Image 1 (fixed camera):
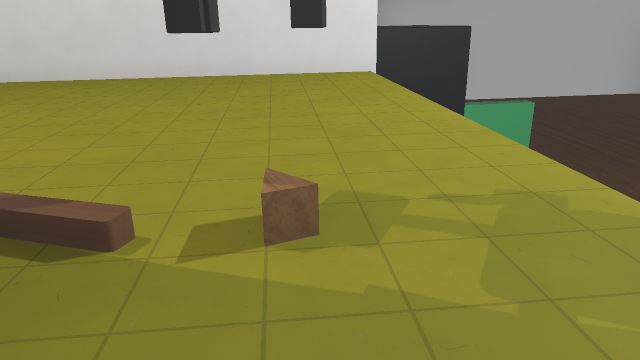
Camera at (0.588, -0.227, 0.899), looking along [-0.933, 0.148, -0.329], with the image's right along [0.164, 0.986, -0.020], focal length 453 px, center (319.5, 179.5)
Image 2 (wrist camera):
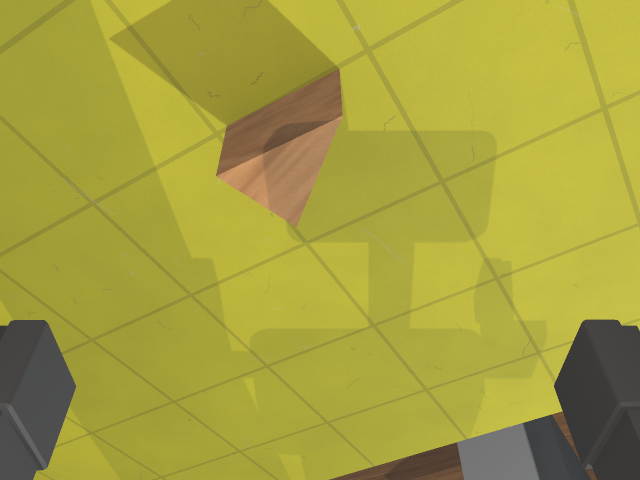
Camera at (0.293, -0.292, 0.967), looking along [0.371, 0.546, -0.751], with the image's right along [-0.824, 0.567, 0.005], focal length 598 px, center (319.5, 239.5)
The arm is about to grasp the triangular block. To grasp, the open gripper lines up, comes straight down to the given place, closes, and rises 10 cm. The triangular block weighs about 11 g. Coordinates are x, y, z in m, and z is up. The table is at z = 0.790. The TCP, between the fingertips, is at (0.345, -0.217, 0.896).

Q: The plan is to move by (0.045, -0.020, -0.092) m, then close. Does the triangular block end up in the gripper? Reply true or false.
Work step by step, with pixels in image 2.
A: Open fingertips: (11, 139) and (315, 140)
Their height above the table: 0.014 m
Way in: a finger hits the triangular block at (318, 138).
Answer: false

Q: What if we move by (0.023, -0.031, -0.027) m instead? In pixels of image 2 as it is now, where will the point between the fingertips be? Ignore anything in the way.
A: (141, 214)

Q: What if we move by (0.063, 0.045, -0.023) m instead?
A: (230, 444)

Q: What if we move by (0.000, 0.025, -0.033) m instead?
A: (371, 299)

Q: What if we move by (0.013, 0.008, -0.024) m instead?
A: (289, 307)

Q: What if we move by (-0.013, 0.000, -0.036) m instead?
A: (363, 207)

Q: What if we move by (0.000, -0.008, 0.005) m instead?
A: (288, 353)

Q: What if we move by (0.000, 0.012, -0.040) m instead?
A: (343, 253)

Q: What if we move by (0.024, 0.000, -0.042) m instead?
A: (240, 257)
